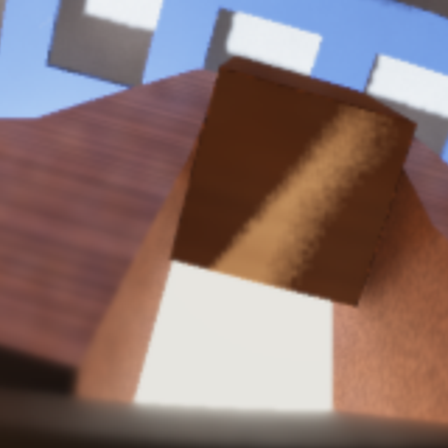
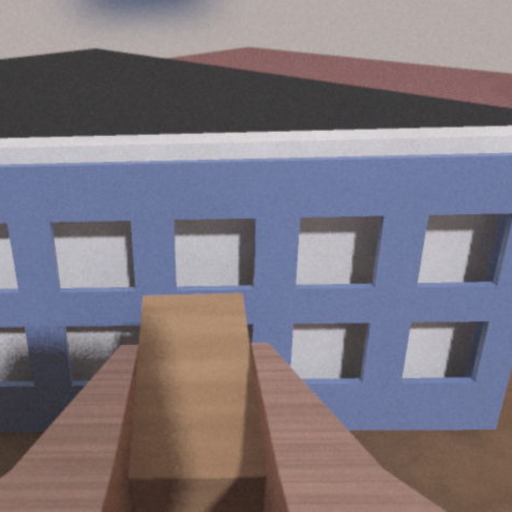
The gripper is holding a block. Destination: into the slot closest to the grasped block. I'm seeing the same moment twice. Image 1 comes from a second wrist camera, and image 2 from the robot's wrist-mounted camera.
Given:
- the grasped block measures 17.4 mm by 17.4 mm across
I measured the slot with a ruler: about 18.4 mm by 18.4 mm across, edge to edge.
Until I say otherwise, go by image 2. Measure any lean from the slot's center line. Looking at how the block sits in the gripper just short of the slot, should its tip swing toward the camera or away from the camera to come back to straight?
Its tip should swing 12° away from the camera.
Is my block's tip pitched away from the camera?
No.
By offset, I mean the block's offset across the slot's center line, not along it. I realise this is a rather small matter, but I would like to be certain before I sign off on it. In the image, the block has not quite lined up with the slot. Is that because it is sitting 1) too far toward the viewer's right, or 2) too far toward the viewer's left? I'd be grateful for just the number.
2
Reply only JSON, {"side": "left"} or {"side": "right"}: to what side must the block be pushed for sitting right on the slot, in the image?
{"side": "right"}
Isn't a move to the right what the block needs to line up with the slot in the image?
Yes
